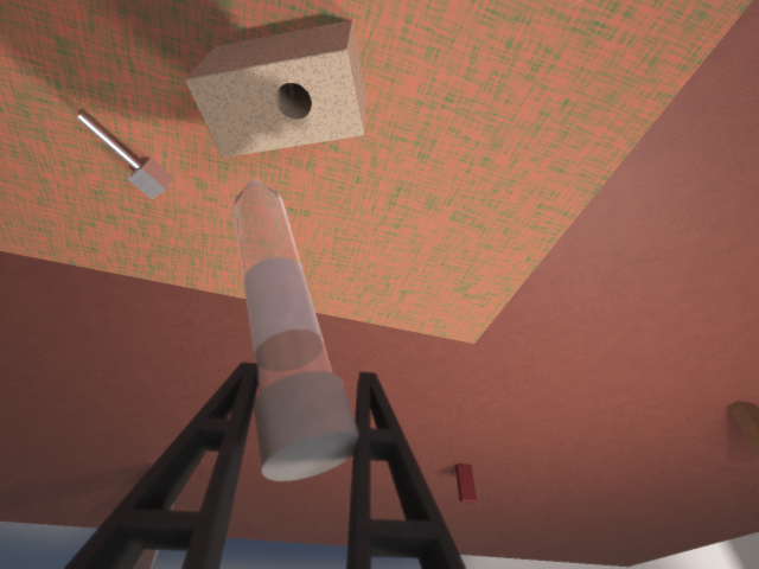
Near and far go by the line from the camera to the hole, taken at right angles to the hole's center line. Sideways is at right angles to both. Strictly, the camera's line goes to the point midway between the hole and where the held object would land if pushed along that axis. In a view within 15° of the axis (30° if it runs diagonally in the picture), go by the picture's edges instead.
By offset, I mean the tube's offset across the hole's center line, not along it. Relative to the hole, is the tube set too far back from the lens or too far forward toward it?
Too far back from the lens, 5 mm.
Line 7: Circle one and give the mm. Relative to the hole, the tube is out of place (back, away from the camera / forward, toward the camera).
Back, away from the camera, 5 mm
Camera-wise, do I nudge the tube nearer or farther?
nearer
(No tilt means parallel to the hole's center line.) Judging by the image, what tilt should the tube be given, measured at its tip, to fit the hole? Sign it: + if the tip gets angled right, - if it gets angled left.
17°
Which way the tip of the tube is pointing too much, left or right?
It points too much to the left.
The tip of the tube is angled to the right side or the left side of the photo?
It is angled to the left side.
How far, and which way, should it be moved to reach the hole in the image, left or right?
3 mm right
